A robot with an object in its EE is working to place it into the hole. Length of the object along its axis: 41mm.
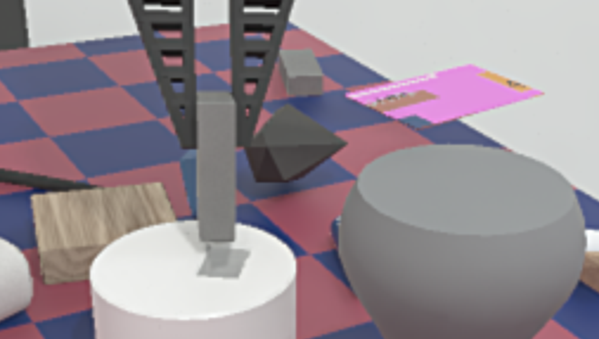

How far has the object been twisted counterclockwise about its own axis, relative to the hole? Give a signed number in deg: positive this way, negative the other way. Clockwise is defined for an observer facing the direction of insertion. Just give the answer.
16
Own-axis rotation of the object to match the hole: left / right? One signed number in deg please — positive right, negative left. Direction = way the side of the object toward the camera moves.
-16
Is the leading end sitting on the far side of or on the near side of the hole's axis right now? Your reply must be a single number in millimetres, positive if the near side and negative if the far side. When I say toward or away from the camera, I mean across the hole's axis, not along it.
-12
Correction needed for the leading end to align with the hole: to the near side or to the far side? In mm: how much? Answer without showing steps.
12 mm to the near side
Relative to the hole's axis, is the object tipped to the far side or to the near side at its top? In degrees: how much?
8 degrees to the far side
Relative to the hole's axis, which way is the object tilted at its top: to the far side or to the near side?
Far side
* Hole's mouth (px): (223, 260)
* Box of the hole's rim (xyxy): [195, 244, 250, 277]
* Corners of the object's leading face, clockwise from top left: (197, 224), (232, 223), (235, 241), (199, 242)
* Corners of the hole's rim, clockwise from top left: (210, 244), (250, 247), (237, 277), (195, 274)
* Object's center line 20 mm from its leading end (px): (215, 168)
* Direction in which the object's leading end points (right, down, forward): [-0.05, 0.94, 0.35]
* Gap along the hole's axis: 3 mm
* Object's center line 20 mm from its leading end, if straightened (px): (213, 171)
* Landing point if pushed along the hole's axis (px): (216, 242)
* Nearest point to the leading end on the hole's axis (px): (223, 250)
